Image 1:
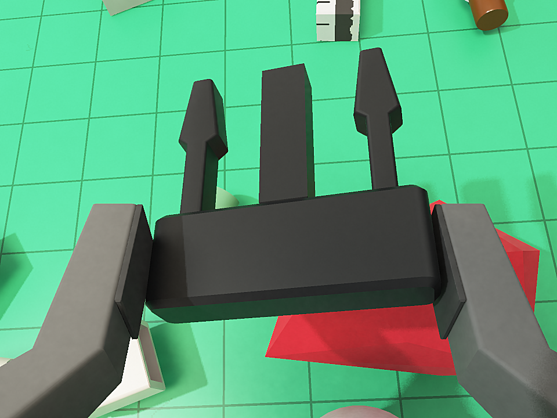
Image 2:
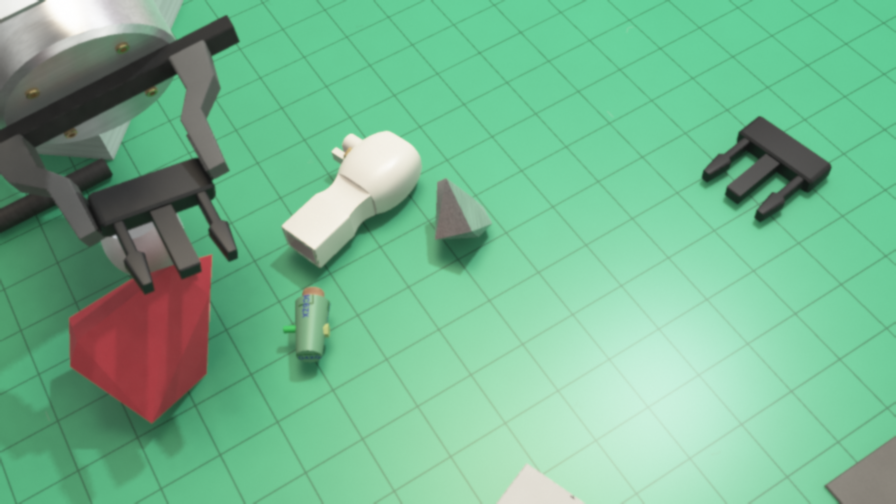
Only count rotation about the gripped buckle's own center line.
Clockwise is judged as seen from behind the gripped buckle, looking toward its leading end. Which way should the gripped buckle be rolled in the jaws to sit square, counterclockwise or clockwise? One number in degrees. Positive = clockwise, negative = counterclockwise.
15

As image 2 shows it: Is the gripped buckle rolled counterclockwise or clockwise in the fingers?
Clockwise
